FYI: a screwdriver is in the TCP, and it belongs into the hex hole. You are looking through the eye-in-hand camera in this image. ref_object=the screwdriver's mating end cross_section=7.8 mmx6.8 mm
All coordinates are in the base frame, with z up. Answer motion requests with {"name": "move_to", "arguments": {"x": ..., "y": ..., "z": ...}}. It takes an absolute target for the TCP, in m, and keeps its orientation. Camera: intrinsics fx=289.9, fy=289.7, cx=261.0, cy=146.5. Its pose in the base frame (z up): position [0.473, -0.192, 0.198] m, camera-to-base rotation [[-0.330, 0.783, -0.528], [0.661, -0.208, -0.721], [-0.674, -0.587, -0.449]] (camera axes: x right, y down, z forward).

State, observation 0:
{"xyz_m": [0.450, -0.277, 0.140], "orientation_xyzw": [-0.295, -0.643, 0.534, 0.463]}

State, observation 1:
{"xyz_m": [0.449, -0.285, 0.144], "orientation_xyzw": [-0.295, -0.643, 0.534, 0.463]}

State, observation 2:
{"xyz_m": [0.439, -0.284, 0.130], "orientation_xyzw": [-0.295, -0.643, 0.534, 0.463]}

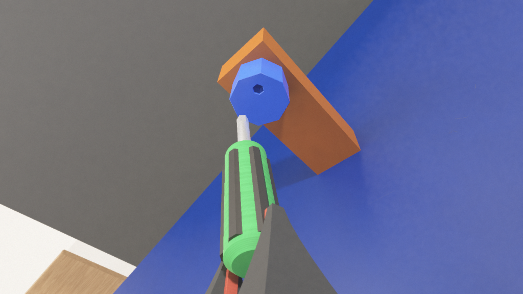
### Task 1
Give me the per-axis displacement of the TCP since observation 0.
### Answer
[-0.011, -0.007, -0.010]
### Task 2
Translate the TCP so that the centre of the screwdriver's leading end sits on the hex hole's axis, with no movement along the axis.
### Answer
{"name": "move_to", "arguments": {"x": 0.434, "y": -0.274, "z": 0.128}}
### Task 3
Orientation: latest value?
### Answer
[-0.295, -0.643, 0.534, 0.463]
